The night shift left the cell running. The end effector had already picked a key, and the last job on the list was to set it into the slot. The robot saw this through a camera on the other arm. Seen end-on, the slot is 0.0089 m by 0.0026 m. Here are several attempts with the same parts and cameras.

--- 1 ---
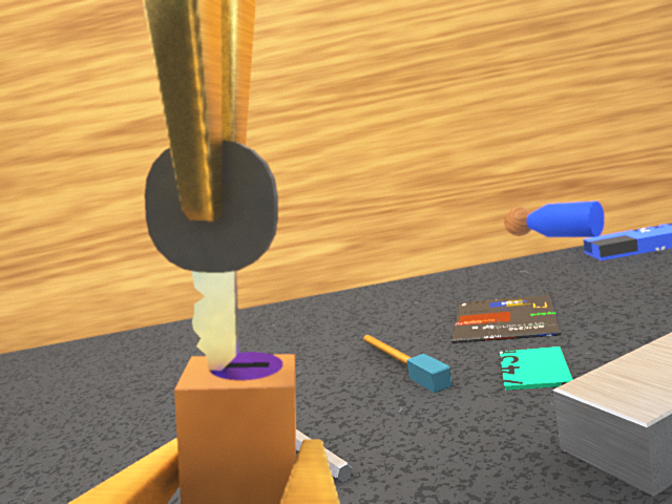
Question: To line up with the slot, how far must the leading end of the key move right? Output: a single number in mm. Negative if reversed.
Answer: 6
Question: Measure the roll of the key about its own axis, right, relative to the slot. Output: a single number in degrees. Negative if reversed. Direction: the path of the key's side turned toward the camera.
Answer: -10
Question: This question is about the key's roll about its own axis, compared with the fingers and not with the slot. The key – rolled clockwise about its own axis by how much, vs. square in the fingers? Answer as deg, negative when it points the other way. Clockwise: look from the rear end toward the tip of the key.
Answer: -8
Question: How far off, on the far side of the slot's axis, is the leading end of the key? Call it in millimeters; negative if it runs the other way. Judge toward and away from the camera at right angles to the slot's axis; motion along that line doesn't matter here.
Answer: -1
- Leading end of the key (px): [216, 368]
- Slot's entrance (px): [246, 365]
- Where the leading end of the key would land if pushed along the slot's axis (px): [216, 369]
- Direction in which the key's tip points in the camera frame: [0.00, 0.99, 0.15]
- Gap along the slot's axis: 0 mm

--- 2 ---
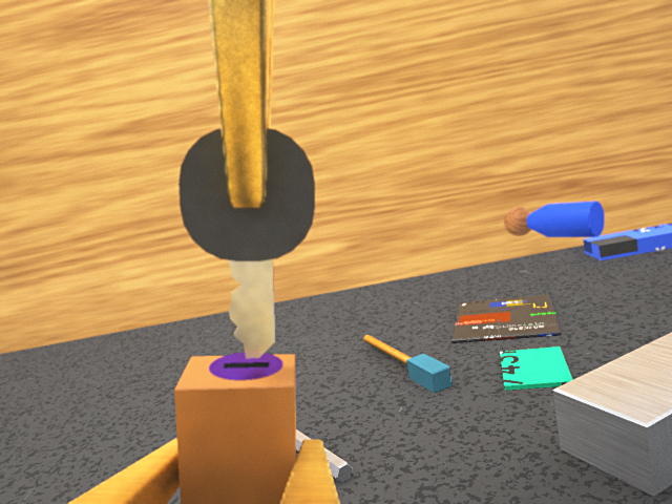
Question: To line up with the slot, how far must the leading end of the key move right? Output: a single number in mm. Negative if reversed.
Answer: -1
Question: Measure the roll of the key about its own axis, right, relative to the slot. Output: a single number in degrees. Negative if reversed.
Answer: 0
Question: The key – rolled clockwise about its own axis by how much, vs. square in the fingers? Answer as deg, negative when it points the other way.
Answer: 0
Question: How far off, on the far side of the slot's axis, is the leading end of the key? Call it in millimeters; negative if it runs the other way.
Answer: -2
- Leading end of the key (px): [252, 356]
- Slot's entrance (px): [246, 365]
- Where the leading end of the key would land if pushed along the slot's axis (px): [253, 368]
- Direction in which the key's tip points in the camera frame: [0.00, 0.98, 0.18]
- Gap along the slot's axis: 2 mm

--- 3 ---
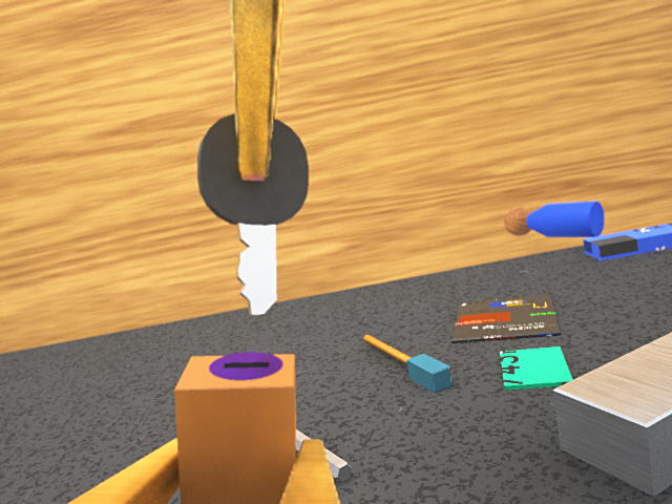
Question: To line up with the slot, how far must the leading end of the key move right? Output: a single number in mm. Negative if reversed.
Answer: -2
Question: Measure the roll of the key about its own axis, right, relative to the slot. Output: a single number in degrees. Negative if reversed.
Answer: 22
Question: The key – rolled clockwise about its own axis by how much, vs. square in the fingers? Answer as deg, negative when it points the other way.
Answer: -23
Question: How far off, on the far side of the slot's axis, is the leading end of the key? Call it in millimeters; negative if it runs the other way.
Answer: 11
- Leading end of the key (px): [256, 314]
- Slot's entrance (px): [246, 365]
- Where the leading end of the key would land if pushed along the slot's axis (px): [257, 346]
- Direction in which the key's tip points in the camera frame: [0.02, 1.00, -0.09]
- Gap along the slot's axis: 7 mm

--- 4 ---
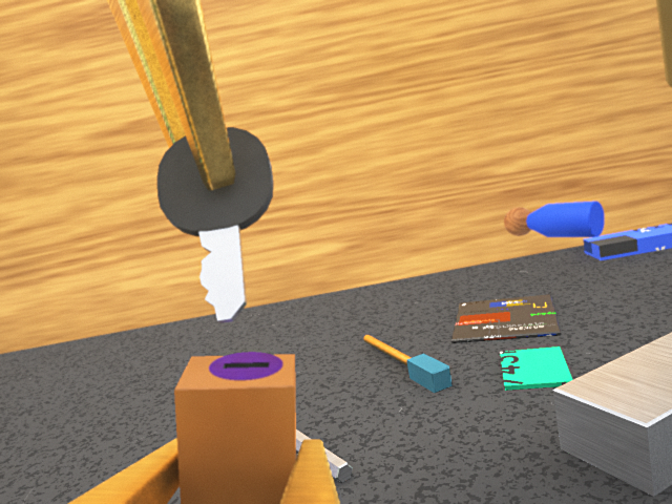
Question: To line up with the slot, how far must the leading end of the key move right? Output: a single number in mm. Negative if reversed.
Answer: 4
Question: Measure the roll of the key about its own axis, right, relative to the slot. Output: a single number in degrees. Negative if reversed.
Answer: -6
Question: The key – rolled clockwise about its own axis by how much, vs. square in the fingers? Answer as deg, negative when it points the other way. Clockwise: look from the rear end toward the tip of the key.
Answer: 32
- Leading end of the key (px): [225, 320]
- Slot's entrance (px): [246, 365]
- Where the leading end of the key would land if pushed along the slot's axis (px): [227, 365]
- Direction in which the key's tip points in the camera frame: [0.14, 0.92, -0.37]
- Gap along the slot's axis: 9 mm

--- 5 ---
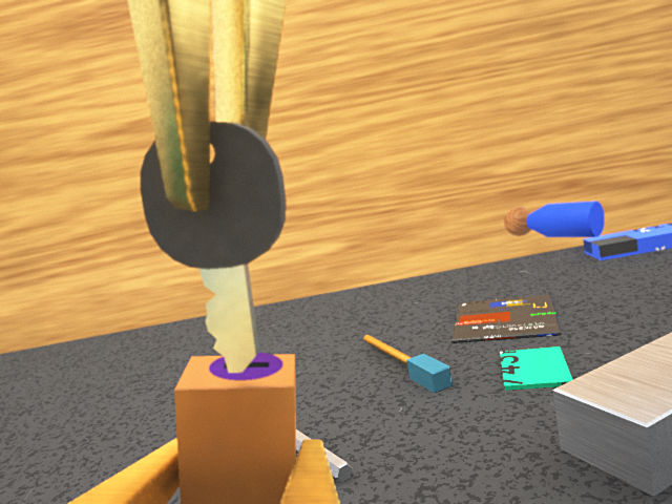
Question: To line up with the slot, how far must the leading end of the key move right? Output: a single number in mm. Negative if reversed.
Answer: 2
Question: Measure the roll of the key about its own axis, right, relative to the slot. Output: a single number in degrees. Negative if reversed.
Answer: -14
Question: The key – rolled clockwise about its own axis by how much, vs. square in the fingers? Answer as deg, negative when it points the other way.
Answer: -27
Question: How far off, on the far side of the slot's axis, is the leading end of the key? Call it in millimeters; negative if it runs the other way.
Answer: -9
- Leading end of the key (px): [237, 370]
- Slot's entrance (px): [246, 365]
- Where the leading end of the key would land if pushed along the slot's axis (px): [237, 385]
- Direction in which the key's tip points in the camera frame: [0.10, 0.98, 0.18]
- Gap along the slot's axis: 3 mm

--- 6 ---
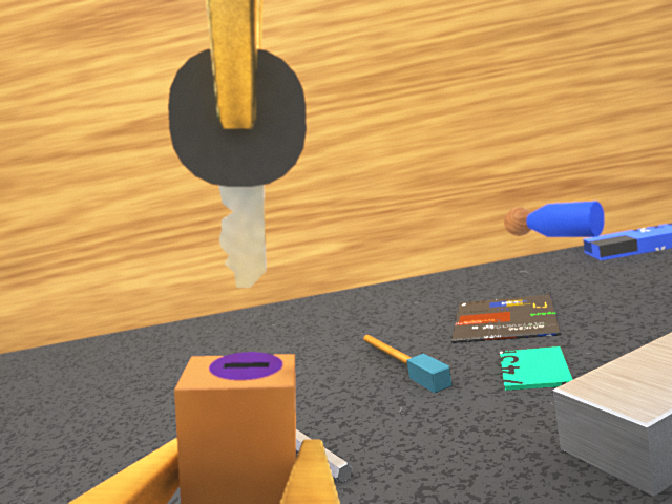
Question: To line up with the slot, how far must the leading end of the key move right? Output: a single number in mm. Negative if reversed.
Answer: 0
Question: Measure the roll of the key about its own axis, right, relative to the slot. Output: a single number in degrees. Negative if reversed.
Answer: 0
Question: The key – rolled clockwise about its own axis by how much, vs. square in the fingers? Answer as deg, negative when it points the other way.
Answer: 0
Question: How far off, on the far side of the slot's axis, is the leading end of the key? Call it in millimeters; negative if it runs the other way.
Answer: 0
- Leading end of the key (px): [244, 286]
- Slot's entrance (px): [246, 365]
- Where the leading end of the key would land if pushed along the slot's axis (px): [246, 365]
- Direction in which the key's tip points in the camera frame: [0.00, 0.98, 0.18]
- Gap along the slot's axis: 16 mm

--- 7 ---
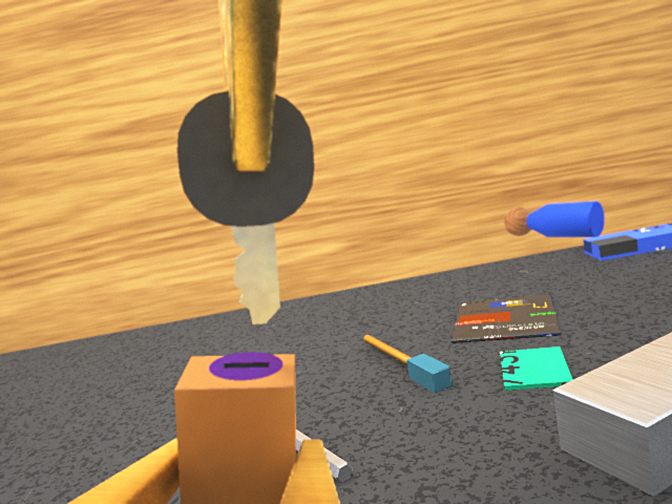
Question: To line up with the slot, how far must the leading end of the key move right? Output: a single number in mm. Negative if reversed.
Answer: -3
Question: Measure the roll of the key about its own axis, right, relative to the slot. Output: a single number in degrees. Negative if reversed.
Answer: 3
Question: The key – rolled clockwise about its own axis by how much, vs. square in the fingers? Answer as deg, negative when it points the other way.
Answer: 8
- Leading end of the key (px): [259, 322]
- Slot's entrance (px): [246, 365]
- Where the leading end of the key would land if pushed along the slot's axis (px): [260, 365]
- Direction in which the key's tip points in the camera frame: [0.05, 0.98, 0.19]
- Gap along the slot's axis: 9 mm

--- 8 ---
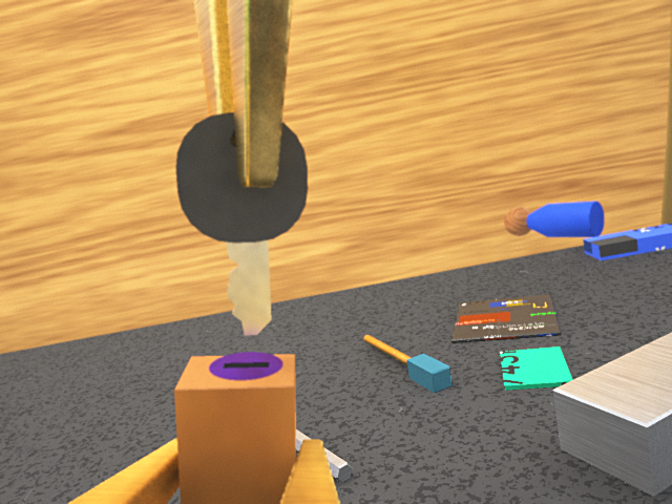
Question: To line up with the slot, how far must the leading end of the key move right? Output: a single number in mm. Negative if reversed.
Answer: -1
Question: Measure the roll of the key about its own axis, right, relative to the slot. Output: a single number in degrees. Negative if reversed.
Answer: 4
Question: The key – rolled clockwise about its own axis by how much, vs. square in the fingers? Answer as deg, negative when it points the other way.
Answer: 25
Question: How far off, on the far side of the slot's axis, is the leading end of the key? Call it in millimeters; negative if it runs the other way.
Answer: 4
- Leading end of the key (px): [250, 333]
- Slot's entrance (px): [246, 365]
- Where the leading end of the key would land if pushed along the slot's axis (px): [251, 357]
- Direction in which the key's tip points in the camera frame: [0.01, 0.98, 0.22]
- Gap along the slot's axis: 5 mm
